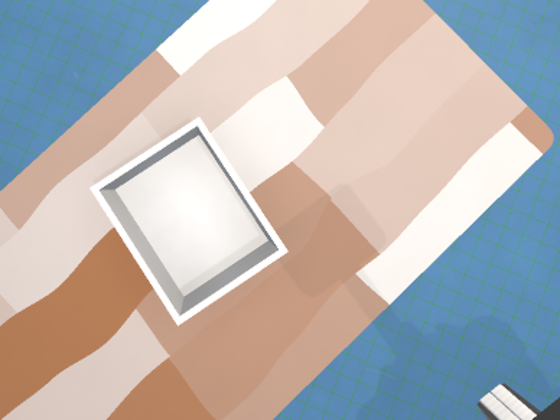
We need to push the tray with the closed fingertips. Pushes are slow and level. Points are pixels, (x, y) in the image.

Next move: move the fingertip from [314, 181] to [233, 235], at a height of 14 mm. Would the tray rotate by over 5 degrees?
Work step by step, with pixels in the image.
In the image, it goes mostly left.
The center of mass is at [190, 216].
The push's line passes below the center of mass.
Pushing left, below the center of mass, turns it clockwise.
Answer: Yes.
